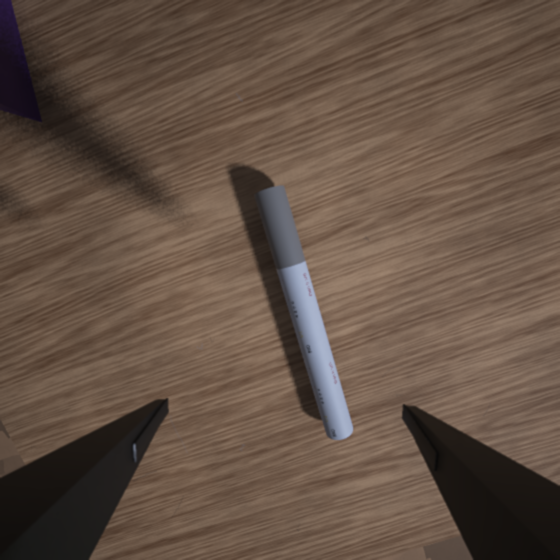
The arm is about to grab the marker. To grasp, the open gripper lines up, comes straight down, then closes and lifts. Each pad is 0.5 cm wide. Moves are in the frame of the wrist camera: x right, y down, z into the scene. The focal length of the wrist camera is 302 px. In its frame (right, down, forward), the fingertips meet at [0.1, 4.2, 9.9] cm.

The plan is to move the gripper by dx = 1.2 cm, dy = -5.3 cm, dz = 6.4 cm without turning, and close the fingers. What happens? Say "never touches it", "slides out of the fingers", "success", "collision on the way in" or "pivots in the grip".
success

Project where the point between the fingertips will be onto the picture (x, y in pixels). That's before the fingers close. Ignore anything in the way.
[305, 259]

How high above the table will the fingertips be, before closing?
0.6 cm
